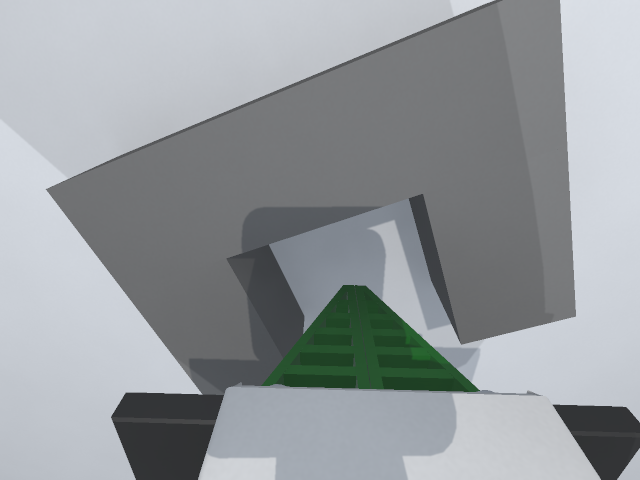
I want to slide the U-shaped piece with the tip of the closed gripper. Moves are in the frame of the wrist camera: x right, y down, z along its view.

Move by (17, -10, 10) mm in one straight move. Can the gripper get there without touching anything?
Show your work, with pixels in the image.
Path of the gripper's tip: (353, 292) to (399, 259)
Height above the table: 13 mm to -1 mm
After 13 mm, a finger hits the U-shaped piece at (453, 309).
Answer: No.
